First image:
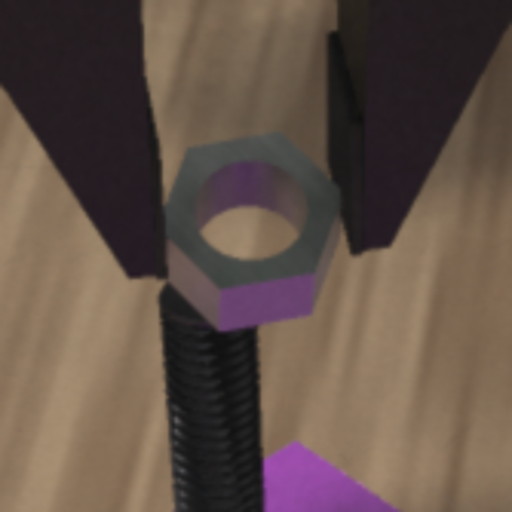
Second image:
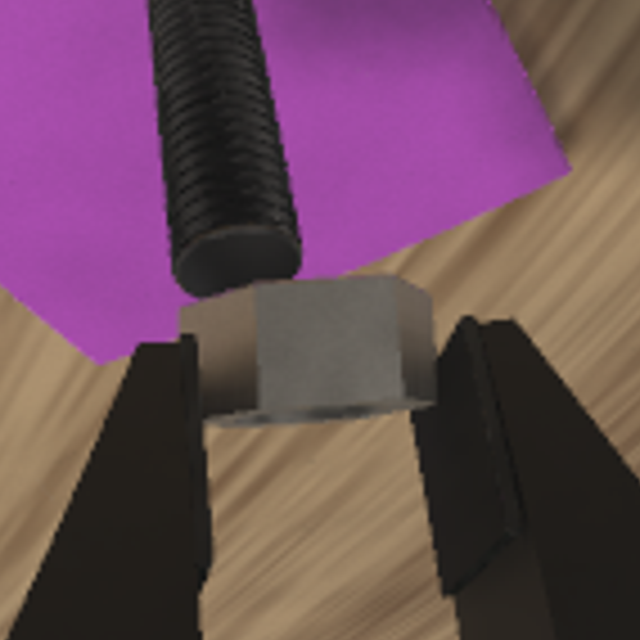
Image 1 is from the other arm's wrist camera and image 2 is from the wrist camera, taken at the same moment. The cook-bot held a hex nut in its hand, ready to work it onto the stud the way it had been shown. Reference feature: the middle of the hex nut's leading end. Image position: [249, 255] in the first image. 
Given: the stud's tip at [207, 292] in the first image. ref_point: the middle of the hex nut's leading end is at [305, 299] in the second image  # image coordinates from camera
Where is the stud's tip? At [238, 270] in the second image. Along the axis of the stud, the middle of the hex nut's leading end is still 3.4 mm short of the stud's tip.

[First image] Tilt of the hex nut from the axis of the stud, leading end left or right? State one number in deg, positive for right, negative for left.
-2
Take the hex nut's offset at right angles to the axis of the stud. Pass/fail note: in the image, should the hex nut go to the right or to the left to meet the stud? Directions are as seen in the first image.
To the left
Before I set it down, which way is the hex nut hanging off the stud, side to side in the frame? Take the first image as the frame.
Right
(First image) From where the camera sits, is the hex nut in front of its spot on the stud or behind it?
behind
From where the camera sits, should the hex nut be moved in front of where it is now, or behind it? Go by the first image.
in front
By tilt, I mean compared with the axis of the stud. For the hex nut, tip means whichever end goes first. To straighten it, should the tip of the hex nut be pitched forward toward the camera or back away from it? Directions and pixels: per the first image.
The tip should be pitched forward toward the camera.
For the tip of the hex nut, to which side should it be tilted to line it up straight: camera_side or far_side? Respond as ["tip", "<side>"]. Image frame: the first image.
["tip", "camera_side"]
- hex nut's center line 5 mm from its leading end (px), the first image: [250, 228]
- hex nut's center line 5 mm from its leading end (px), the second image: [310, 367]
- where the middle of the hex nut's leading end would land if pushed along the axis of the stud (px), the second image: [299, 262]
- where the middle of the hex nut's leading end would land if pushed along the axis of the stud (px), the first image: [250, 283]
